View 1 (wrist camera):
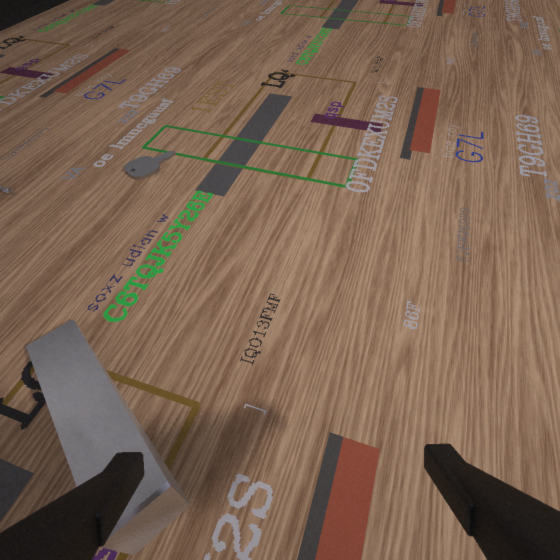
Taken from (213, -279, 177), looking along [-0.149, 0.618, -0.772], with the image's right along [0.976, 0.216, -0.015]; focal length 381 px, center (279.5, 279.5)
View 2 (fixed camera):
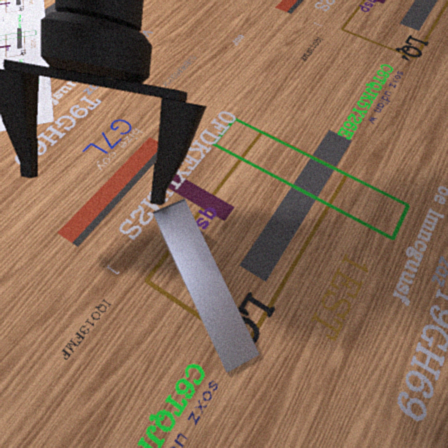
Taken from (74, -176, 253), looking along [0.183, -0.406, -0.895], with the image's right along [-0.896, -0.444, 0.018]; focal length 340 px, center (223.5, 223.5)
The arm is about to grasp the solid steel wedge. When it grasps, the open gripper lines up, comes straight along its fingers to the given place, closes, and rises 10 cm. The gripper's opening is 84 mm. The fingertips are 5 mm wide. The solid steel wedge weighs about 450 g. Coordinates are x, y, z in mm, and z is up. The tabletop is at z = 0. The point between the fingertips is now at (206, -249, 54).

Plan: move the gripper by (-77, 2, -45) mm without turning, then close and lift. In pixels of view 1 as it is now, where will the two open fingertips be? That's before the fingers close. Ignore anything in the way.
(11, 445) and (208, 439)

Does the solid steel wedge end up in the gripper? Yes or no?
Yes

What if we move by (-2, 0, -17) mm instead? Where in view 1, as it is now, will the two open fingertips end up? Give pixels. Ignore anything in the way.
(154, 475) and (404, 469)

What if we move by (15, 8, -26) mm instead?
(214, 468) and (447, 462)

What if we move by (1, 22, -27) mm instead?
(191, 423) and (407, 417)

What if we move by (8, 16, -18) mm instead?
(199, 436) and (432, 430)

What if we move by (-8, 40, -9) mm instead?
(177, 355) and (394, 349)

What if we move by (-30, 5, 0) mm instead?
(65, 425) and (327, 418)
